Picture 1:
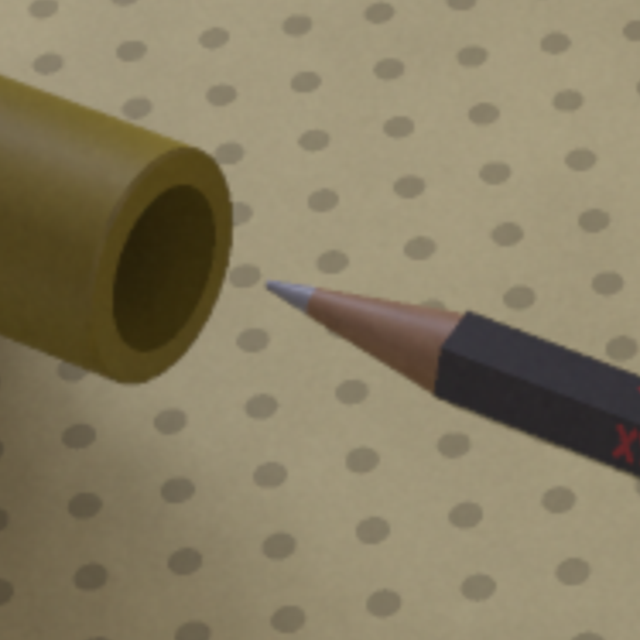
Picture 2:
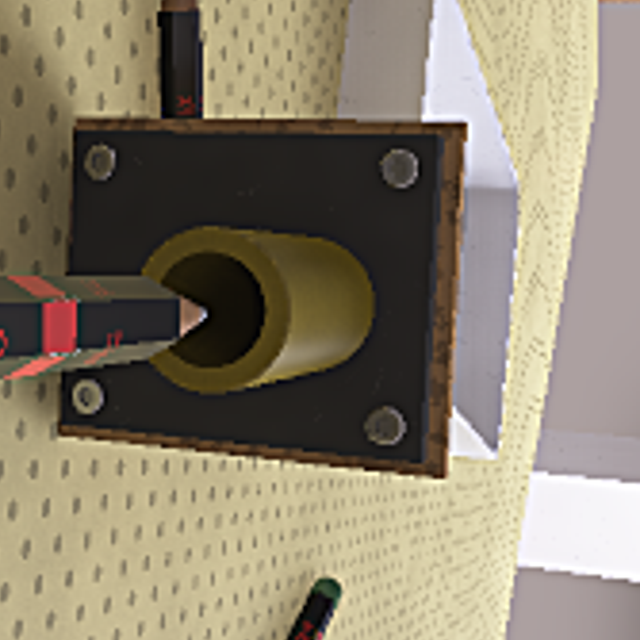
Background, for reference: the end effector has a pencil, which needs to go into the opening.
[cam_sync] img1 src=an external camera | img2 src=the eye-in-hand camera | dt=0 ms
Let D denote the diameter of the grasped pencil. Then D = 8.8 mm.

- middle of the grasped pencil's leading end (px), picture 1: [267, 284]
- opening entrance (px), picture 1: [164, 269]
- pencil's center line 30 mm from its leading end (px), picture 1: [573, 402]
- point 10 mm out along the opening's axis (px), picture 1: [261, 306]
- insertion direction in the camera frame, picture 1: [-0.88, -0.38, 0.28]
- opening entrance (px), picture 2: [208, 309]
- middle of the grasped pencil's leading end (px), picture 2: [204, 313]
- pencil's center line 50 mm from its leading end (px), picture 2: [21, 326]
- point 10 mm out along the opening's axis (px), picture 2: [182, 311]
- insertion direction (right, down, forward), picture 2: [0.42, 0.01, 0.91]
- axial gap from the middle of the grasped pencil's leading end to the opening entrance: 11.4 mm
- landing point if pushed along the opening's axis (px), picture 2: [232, 311]
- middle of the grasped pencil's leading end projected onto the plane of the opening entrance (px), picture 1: [157, 241]

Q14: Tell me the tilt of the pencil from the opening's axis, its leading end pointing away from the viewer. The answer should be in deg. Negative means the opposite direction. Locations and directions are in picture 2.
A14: 0

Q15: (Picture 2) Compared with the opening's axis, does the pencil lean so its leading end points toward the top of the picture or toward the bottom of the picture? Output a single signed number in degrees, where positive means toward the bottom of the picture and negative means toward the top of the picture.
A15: 0

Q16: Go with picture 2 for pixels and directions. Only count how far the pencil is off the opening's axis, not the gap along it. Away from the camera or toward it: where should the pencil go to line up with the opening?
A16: Away from it

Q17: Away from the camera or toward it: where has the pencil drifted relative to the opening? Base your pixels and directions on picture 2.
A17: Toward it

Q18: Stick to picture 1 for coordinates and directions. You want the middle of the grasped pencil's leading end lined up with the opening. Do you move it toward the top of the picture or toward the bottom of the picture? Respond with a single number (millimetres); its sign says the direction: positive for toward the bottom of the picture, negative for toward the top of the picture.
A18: +1.9
